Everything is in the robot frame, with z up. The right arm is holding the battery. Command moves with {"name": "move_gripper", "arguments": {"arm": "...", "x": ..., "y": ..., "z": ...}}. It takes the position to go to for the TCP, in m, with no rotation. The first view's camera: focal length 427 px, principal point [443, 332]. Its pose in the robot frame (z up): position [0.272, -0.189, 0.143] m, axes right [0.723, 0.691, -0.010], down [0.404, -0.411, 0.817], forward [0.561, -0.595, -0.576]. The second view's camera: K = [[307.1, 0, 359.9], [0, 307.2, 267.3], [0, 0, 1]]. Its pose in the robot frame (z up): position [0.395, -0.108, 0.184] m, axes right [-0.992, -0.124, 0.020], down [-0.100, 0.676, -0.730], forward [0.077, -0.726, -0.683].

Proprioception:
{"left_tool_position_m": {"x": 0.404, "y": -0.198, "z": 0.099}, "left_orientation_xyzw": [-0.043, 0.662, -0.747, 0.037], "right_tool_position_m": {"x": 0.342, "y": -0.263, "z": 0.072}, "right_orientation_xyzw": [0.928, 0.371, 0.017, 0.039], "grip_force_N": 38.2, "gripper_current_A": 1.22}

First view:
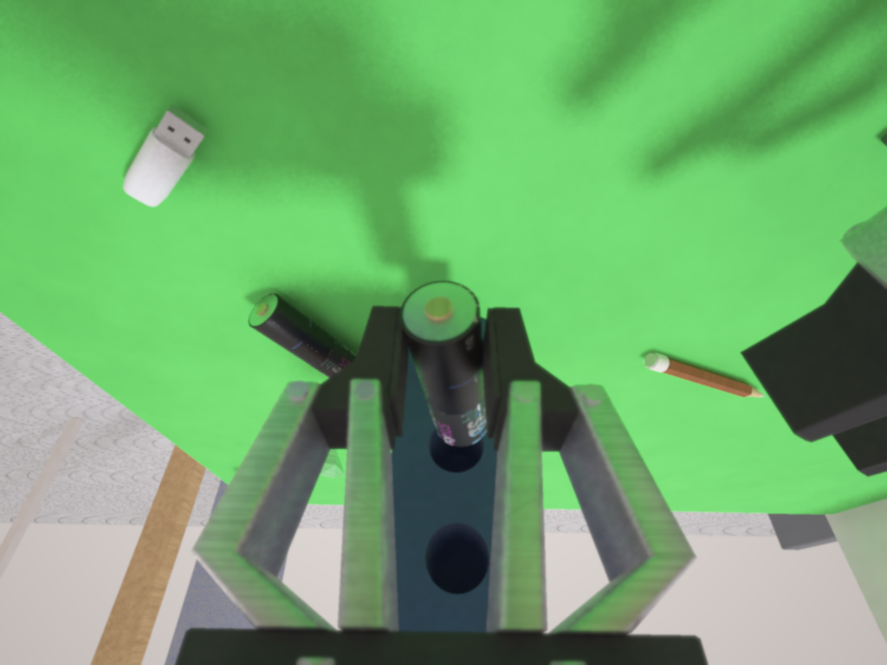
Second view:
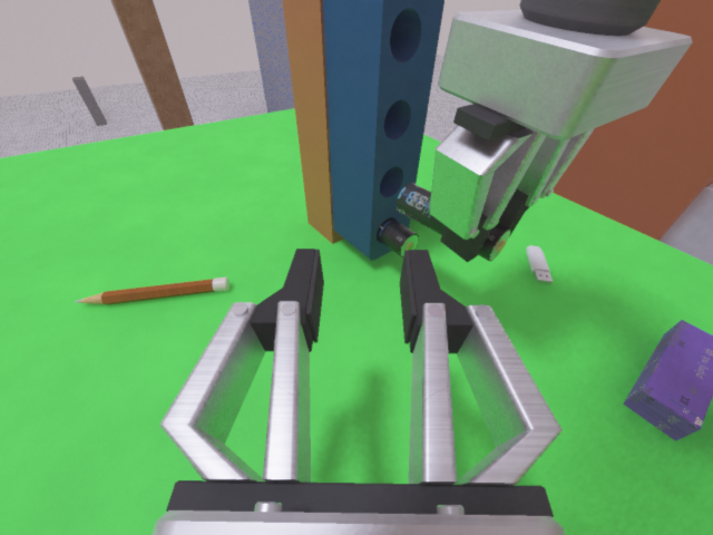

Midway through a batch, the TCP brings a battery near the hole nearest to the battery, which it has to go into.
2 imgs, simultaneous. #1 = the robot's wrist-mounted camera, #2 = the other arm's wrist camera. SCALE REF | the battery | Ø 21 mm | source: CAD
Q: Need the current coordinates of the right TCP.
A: {"x": 0.342, "y": -0.263, "z": 0.072}
